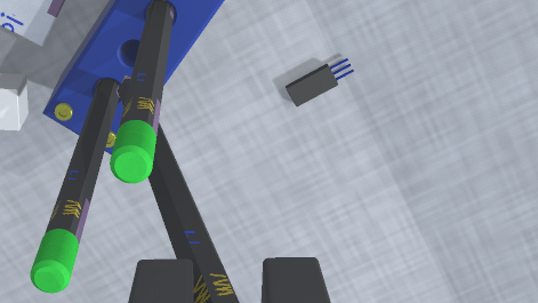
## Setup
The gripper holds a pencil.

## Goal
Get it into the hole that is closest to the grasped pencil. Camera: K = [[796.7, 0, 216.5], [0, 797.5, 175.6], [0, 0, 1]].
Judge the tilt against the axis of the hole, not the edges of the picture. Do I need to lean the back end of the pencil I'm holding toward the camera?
No.
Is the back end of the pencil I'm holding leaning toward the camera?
Yes.
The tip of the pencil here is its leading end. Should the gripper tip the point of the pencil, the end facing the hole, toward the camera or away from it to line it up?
Toward the camera
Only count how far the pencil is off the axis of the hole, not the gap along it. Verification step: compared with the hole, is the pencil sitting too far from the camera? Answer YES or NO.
YES
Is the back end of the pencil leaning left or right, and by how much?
Right, 12°
